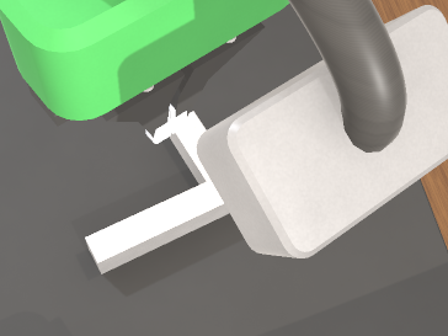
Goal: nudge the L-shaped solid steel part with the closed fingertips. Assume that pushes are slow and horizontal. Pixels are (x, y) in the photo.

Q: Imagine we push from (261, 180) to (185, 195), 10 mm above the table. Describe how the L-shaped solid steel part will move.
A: It slides along with almost no turn.
